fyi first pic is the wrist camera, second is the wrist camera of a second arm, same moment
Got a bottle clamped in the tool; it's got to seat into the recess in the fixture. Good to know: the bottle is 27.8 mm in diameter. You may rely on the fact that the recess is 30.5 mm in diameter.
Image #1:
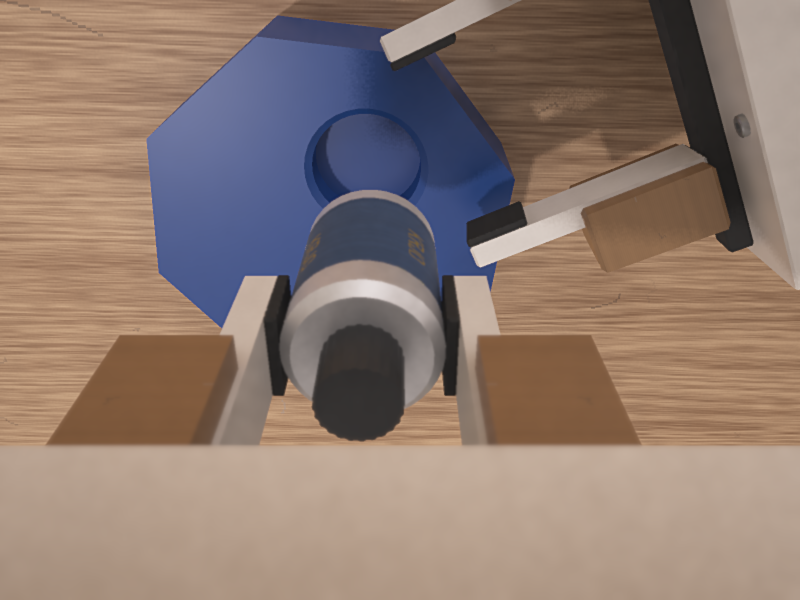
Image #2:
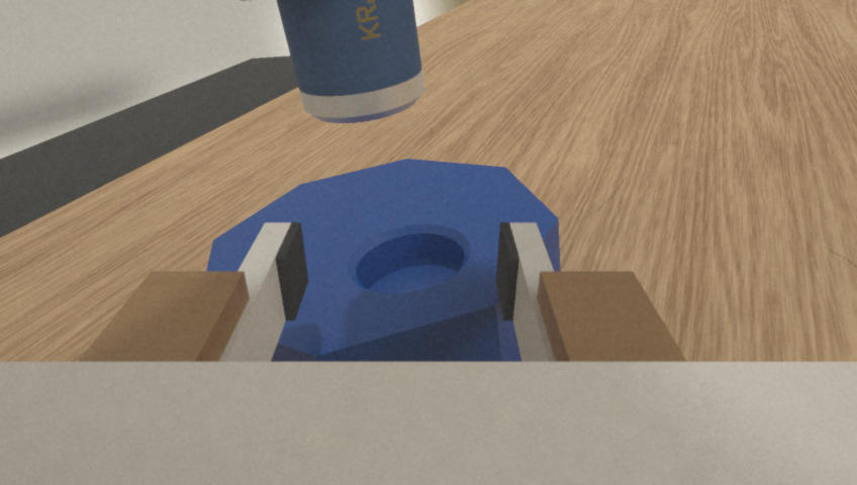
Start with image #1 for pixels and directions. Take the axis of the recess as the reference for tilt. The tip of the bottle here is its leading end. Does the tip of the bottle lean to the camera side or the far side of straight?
It leans to the far side, by 2°.
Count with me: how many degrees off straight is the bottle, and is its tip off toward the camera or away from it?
2 degrees, away from the camera.
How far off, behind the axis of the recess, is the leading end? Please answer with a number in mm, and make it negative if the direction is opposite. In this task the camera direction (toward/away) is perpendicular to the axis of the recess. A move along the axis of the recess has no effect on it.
0.3
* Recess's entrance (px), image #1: [366, 170]
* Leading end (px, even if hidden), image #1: [371, 245]
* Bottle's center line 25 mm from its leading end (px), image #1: [367, 302]
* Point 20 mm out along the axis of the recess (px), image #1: [362, 199]
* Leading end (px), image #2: [365, 104]
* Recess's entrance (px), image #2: [408, 255]
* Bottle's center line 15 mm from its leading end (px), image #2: [352, 37]
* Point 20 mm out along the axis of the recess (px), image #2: [394, 190]
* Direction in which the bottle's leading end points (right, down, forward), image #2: [0.12, 0.84, 0.53]
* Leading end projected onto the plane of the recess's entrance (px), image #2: [400, 262]
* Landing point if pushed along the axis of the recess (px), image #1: [378, 173]
